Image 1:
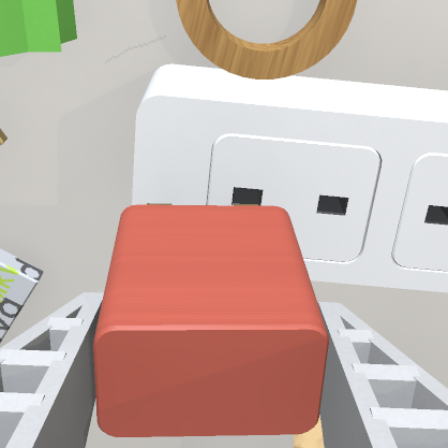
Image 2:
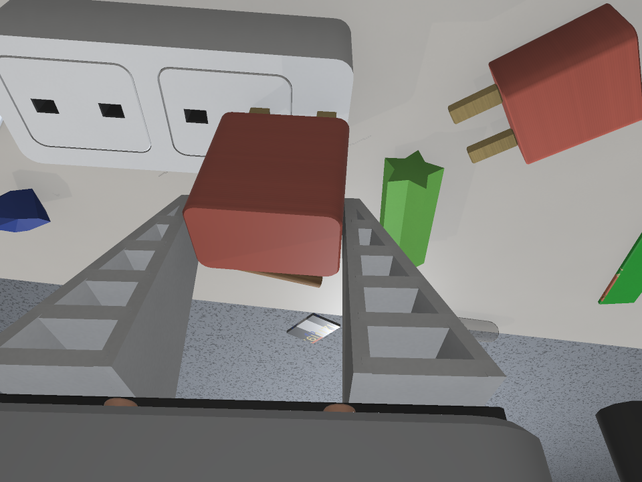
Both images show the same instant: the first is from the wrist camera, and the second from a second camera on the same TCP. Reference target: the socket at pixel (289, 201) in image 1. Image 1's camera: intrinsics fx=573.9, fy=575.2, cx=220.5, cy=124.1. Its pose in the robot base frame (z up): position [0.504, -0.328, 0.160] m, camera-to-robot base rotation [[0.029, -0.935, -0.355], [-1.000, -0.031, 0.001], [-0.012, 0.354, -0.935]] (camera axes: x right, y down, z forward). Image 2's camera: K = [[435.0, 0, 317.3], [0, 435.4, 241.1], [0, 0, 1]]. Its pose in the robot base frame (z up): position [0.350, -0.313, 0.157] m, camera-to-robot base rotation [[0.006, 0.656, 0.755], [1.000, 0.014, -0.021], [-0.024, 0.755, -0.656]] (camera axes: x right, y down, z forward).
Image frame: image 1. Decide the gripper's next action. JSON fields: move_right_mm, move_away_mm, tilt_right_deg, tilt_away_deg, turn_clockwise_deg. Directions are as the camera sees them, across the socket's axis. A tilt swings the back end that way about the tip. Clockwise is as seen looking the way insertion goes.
{"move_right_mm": 22.4, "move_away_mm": -0.4, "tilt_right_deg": -4, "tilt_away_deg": -1, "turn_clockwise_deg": 3}
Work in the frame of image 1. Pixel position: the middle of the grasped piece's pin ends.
[202, 209]
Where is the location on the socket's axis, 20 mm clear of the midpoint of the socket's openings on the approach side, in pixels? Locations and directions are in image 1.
[298, 244]
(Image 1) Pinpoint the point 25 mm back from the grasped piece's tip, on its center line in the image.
[205, 267]
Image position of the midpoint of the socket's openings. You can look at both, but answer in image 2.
[228, 118]
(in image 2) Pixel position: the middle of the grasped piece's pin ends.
[293, 114]
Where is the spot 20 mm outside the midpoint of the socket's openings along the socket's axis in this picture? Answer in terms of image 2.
[218, 155]
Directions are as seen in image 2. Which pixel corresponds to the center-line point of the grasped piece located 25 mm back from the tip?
[283, 161]
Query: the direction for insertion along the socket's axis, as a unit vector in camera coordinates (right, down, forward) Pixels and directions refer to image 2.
[0.02, -0.75, 0.66]
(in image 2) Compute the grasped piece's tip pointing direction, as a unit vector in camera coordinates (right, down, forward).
[0.09, -0.75, 0.66]
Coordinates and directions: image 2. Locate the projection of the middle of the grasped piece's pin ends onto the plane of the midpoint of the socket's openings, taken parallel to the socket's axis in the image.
[294, 112]
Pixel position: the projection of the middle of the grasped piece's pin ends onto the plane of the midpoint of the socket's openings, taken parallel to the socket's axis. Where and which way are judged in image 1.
[202, 207]
